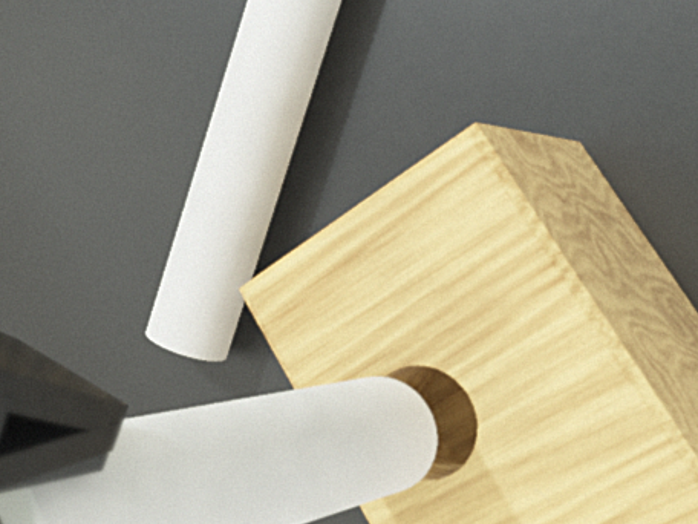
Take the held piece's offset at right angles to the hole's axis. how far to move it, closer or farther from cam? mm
closer, 2.8 mm

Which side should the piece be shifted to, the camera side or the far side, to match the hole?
The camera side, 2.8 mm.

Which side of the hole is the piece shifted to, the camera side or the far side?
The far side, 2.8 mm.
